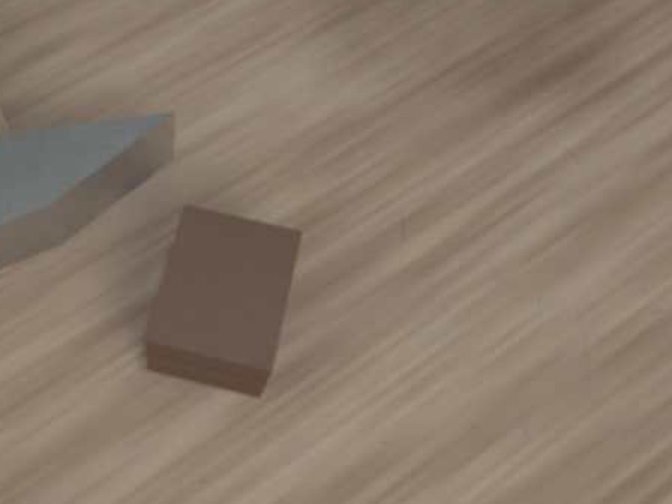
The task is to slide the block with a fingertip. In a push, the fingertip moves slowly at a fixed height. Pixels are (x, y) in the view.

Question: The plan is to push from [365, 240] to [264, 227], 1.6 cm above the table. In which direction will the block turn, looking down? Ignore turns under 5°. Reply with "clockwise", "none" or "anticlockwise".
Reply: anticlockwise
